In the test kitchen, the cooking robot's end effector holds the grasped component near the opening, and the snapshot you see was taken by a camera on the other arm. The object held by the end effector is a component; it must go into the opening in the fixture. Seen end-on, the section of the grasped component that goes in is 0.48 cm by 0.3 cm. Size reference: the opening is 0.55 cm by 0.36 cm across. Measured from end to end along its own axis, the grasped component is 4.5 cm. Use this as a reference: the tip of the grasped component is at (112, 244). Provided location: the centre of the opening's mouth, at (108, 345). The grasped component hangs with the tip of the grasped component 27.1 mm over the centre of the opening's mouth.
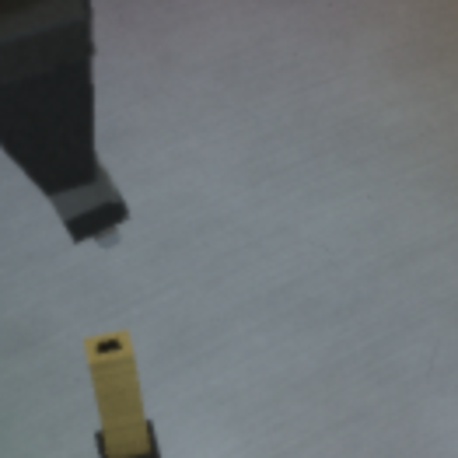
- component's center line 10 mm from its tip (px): (90, 205)
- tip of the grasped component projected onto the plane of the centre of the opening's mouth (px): (129, 341)
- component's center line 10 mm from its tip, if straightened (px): (106, 204)

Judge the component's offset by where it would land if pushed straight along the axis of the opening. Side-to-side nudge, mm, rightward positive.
-4.5 mm

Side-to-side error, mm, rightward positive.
4.5 mm

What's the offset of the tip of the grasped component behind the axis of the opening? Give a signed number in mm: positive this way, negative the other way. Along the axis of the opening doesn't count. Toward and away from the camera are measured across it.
0.3

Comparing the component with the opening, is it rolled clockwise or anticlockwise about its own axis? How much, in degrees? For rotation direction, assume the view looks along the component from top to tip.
Hard to tell from this view: probably between 14 degrees clockwise and 38 degrees anticlockwise. A closer look or another angle would help.
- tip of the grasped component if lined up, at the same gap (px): (90, 249)

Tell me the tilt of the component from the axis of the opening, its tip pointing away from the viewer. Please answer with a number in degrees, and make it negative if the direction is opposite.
-9

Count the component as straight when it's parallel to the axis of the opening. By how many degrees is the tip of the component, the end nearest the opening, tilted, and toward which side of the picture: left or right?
18° to the right

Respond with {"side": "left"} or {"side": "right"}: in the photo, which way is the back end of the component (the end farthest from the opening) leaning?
{"side": "left"}
